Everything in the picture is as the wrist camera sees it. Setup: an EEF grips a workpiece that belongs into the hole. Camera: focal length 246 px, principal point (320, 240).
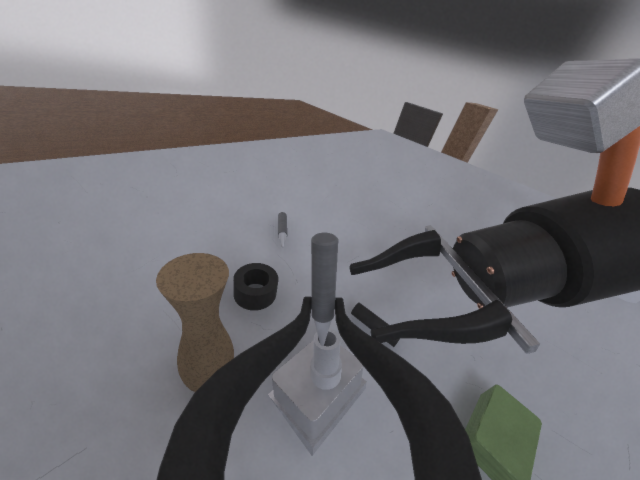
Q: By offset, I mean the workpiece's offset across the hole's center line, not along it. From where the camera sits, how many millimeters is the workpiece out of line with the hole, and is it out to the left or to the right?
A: 2.9 mm, to the left

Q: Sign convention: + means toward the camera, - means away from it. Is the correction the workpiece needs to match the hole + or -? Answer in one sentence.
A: The correction is -.

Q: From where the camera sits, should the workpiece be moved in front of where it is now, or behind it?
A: behind
